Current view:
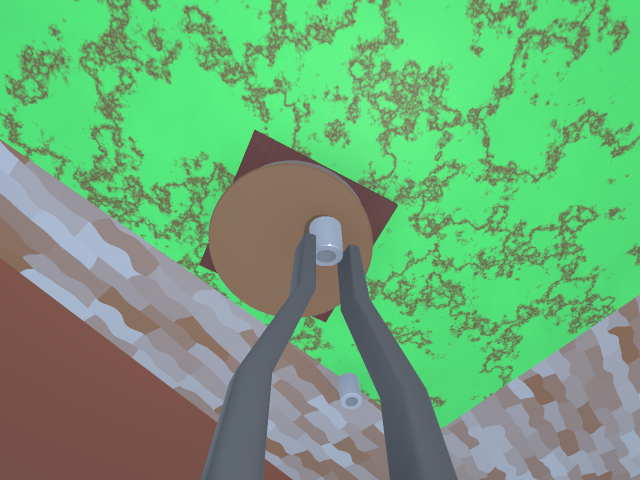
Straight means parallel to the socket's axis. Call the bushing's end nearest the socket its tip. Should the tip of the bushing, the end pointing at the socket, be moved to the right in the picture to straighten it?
Yes

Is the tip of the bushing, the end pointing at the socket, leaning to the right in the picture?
No

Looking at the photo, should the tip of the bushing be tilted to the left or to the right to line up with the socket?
To the right.

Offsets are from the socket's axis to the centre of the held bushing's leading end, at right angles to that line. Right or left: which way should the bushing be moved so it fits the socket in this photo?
left

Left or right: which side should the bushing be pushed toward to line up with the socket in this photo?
left

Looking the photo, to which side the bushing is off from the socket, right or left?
Right

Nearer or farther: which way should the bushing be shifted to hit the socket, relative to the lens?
Farther

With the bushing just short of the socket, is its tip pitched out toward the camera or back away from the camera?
Out toward the camera

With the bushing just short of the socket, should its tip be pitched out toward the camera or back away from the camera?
Back away from the camera

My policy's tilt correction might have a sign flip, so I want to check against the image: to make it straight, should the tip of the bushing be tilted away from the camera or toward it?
The tip should be tilted away from the camera.
